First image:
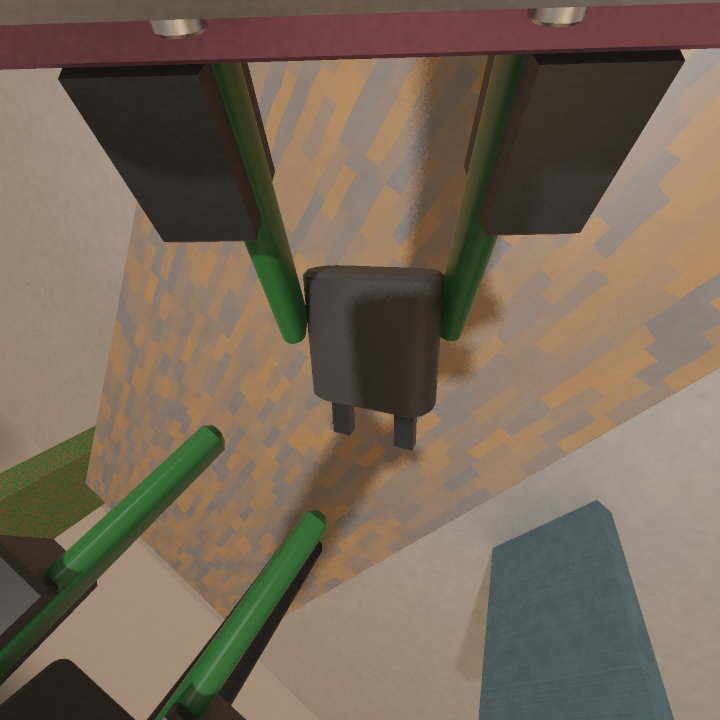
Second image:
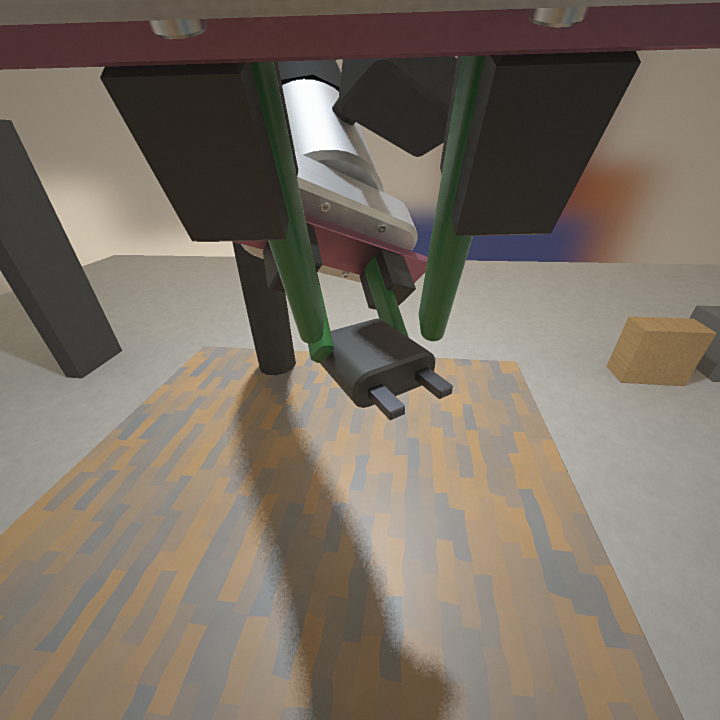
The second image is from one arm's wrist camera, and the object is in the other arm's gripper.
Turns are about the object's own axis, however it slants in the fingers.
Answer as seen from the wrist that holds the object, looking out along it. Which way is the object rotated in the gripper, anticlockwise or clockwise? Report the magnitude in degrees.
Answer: clockwise, 22.7°
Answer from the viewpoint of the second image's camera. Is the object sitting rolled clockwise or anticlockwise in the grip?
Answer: anticlockwise
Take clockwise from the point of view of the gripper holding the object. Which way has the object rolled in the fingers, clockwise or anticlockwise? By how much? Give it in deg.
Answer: clockwise, 22.7°
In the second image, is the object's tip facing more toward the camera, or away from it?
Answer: toward
